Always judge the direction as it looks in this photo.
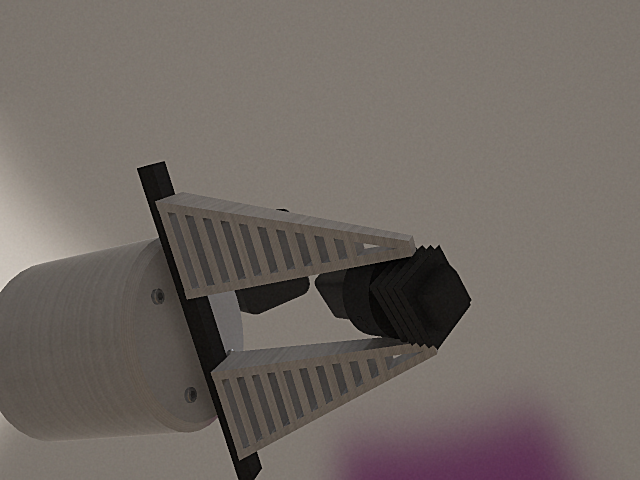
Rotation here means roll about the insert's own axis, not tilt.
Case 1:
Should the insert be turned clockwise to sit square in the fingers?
Yes
